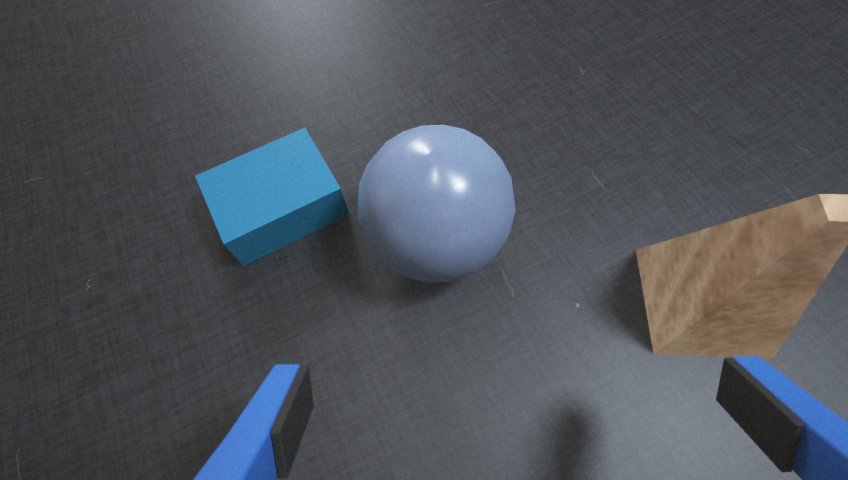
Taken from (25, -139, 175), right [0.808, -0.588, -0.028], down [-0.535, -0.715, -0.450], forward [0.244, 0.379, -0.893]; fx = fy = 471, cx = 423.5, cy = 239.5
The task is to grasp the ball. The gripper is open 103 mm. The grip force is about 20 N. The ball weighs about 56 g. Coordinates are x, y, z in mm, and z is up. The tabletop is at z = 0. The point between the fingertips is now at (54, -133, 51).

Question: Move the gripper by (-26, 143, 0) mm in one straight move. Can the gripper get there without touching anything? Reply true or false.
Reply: false

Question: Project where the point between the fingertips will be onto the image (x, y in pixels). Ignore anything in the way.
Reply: (192, 93)

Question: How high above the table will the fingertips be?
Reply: 51 mm
